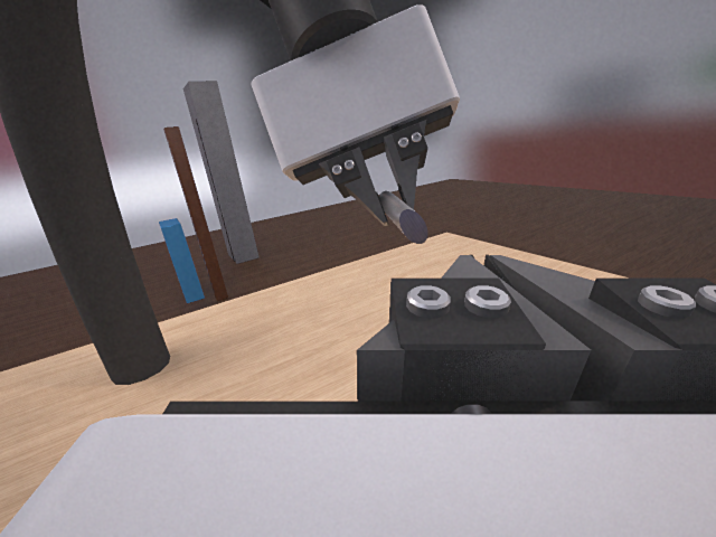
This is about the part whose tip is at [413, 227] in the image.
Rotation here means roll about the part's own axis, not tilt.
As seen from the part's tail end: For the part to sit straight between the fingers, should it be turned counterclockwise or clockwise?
counterclockwise
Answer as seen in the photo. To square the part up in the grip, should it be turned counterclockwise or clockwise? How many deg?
clockwise, 14.2 degrees
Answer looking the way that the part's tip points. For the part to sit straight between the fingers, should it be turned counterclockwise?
yes
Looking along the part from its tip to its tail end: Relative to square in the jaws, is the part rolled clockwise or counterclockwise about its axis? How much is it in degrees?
counterclockwise, 14.2 degrees
